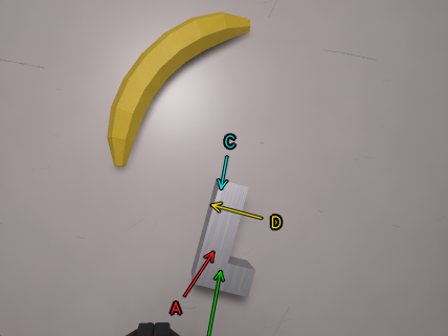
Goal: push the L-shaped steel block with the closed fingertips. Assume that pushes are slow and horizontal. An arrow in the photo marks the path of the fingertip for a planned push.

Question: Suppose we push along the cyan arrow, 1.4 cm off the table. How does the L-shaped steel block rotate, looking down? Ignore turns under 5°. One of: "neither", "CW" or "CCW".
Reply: neither
